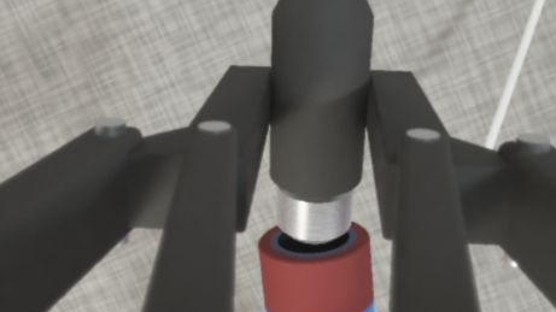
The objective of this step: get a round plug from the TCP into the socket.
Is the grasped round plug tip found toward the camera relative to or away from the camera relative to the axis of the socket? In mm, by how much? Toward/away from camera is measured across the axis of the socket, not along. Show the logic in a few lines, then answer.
Tip at (313,228), socket at (313,238)
Gap along the axis ≈ 6.4 mm
Pushed straight in, it lands at (315,255)
Its miss has a component of 17.5 px toward the camera
Scale that way ≈ 1.89 px/mm
Offset = 17.5 / 1.89 = 9.3 mm
Final answer: toward, 9.3 mm

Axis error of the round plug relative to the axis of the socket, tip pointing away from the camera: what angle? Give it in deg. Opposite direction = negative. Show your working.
If it were straight, the round plug would be seen about 66° from end-on
It's seen about 56° from end-on
Its tail end leans 66 - 56 = 10° toward the camera, so its tip points away from the camera
Final answer: 10

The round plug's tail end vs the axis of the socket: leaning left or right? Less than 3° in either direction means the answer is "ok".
right

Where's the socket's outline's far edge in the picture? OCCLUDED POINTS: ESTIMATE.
(312,223)

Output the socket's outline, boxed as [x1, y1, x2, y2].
[277, 223, 349, 253]

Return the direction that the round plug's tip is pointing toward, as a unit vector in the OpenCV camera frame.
[0.00, 0.88, 0.47]
